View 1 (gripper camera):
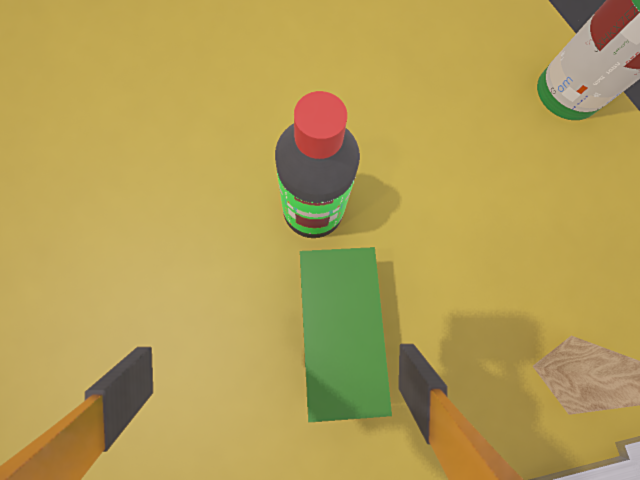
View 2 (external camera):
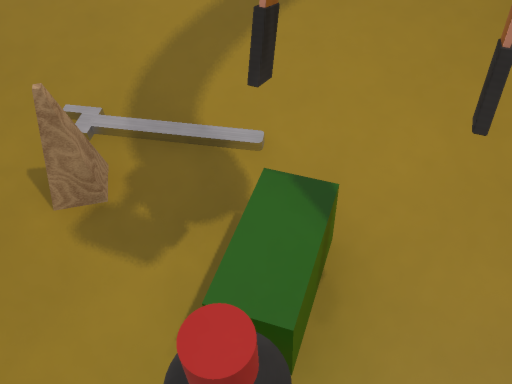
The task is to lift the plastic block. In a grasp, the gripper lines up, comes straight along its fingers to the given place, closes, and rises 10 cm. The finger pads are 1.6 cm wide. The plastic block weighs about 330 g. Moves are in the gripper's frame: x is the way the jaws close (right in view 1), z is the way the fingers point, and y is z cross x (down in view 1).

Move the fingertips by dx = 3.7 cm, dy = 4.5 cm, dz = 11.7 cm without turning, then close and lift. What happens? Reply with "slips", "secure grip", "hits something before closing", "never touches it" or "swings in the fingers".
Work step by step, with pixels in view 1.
Open fingertips: [273, 359] and [408, 358]
Their height above the table: 3.8 cm
Way in: clear.
The fingers overlap it by 2.8 cm from their tips.
Width at the pads: 5.4 cm
Once gripped, the pads press on it head-on.
Weight: about 330 g
Center of mass: [339, 330]
The pads can hold that.
Answer: secure grip

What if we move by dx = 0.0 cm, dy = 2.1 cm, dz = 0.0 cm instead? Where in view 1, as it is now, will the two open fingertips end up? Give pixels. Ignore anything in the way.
[155, 421] and [397, 416]

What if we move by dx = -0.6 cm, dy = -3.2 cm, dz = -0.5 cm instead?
[128, 292] and [388, 290]

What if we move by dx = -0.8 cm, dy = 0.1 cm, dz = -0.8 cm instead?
[123, 382] and [382, 378]

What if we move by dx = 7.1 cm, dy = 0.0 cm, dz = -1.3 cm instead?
[338, 382] and [595, 378]

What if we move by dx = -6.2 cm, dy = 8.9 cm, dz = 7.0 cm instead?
[98, 465] and [264, 461]

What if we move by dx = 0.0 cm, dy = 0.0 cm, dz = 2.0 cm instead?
[170, 350] and [387, 348]

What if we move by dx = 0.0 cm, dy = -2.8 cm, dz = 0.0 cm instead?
[150, 298] and [400, 297]

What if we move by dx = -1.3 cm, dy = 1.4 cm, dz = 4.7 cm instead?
[162, 358] and [350, 355]
